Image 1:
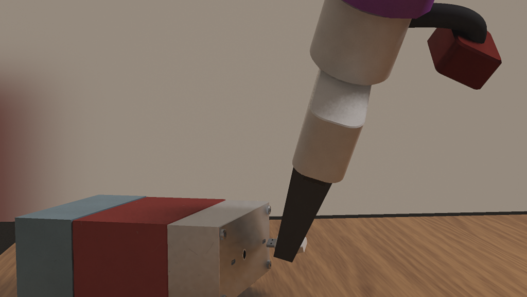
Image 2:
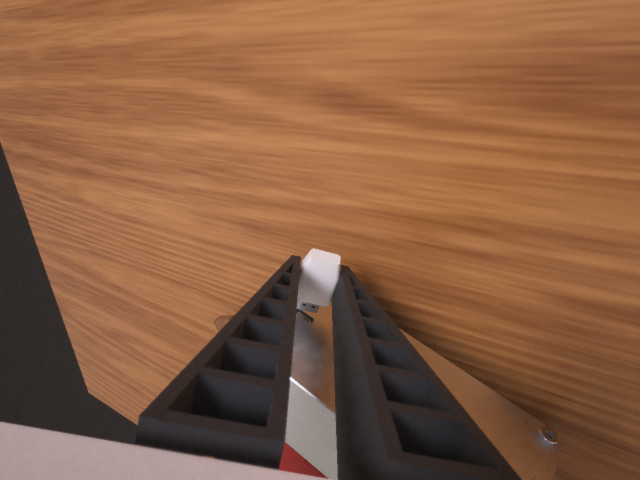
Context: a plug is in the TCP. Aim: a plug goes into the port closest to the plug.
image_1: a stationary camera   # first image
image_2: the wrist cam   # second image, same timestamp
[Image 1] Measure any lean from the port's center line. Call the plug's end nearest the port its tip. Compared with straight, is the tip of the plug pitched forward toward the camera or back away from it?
The tip is pitched back away from the camera.
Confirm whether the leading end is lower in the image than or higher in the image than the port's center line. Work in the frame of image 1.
Lower
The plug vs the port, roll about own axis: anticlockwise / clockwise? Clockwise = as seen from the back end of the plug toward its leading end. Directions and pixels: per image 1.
Anticlockwise
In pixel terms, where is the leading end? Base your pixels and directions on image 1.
[267, 242]
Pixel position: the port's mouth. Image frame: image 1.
[264, 241]
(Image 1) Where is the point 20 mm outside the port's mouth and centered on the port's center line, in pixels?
[290, 242]
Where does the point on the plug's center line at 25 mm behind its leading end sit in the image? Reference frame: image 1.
[301, 244]
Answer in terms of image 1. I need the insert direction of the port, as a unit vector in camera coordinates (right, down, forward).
[-0.96, -0.01, 0.27]
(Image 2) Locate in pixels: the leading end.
[307, 309]
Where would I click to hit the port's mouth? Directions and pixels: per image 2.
[304, 315]
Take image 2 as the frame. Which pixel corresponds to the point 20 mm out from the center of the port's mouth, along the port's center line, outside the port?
[315, 278]
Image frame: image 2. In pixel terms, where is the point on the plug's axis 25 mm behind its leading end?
[323, 262]
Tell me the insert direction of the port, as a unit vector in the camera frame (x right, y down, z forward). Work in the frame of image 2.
[-0.22, 0.78, 0.58]
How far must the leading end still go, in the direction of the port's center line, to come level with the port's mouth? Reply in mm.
2.8 mm
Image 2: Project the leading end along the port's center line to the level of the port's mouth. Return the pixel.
[305, 314]
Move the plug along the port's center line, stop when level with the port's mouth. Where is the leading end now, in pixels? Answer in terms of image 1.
[264, 242]
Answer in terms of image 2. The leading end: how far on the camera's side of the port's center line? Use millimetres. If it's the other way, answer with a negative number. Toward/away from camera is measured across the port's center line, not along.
-0.9
